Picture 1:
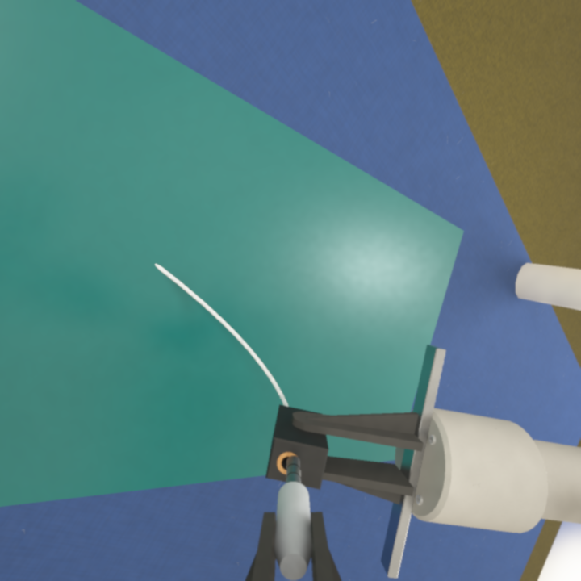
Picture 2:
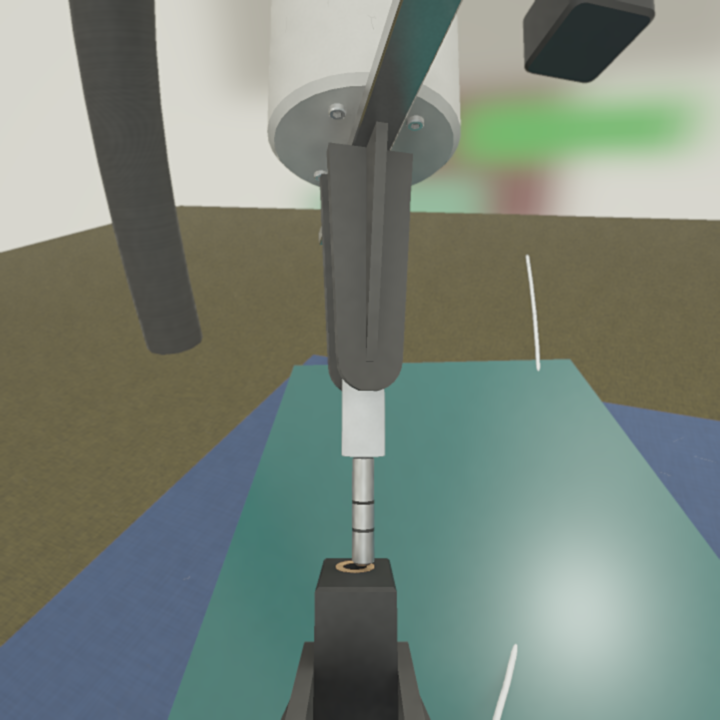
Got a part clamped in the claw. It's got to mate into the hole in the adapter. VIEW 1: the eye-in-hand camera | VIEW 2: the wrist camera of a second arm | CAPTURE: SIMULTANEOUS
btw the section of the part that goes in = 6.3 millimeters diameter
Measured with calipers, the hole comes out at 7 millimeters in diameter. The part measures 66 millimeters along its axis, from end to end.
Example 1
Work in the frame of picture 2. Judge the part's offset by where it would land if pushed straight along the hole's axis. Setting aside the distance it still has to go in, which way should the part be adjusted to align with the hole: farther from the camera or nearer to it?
Farther
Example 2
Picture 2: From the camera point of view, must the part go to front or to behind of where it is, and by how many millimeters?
To behind, 2.1 mm
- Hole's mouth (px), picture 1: (288, 463)
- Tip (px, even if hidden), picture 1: (293, 461)
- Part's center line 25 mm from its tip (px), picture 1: (293, 490)
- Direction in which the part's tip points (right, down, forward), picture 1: [0.01, -0.01, 1.00]
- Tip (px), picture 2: (363, 563)
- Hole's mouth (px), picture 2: (354, 566)
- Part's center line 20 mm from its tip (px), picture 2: (363, 490)
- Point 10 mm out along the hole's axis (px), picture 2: (355, 529)
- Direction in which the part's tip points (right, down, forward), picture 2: [0.00, 0.99, -0.14]
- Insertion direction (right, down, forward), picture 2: [0.00, 0.99, -0.15]
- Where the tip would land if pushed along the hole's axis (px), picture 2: (363, 568)
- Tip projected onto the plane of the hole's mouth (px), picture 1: (293, 459)
